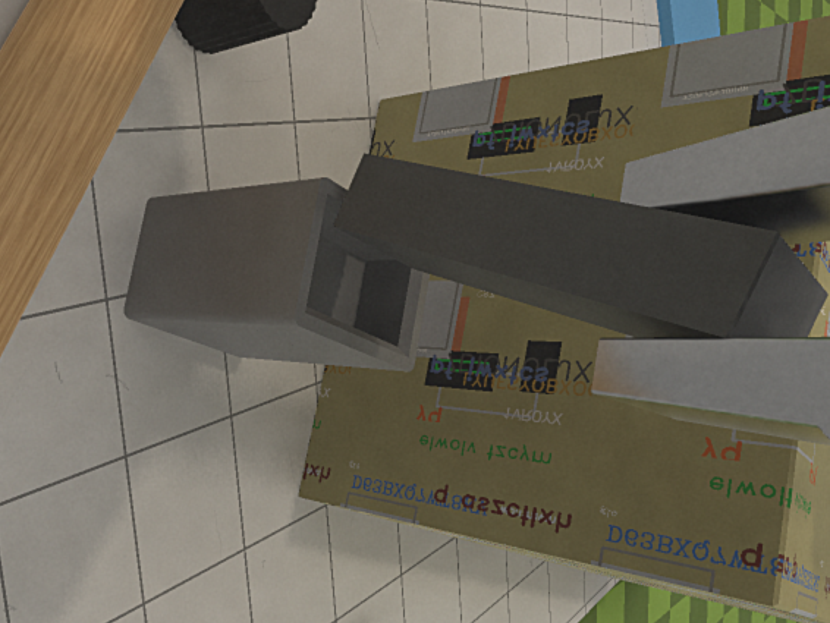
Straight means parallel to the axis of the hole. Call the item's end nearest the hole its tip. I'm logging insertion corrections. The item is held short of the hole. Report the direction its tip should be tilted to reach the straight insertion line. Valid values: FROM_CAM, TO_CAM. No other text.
TO_CAM

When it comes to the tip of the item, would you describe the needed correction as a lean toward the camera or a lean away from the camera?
Toward

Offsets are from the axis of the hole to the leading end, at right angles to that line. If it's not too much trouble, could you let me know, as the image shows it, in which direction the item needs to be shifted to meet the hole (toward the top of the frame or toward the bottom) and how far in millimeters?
Toward the bottom of the frame, 10.6 mm

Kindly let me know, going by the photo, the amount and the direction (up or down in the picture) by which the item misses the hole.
Up, 10.6 mm

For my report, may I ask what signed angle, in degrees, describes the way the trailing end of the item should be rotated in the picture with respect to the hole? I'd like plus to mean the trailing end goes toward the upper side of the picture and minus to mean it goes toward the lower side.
+15°
